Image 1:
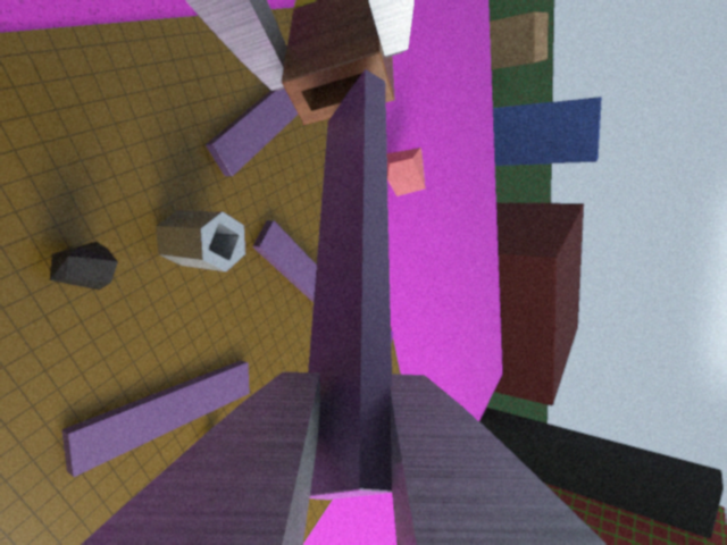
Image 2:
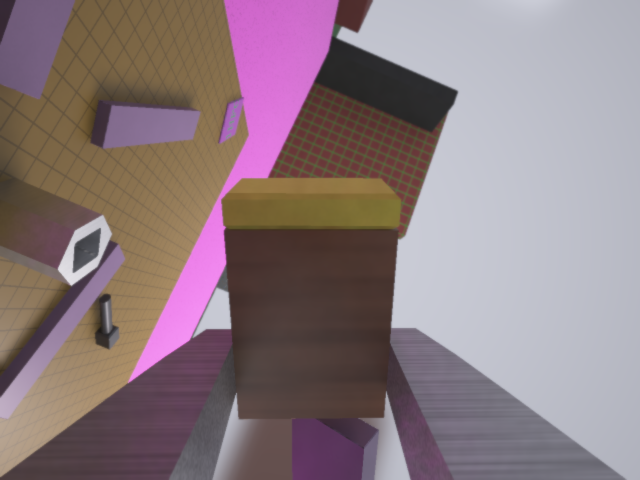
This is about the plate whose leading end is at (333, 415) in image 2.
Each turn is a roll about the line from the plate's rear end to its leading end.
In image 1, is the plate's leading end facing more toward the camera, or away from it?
Away
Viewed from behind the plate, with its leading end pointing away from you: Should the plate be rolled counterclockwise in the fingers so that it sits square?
Yes
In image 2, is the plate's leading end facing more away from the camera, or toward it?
Toward
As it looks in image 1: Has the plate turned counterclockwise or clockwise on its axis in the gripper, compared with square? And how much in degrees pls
32° clockwise
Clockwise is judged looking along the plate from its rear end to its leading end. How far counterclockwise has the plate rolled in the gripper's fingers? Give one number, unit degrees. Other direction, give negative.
-32
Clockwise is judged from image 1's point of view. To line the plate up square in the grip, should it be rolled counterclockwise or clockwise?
Counterclockwise
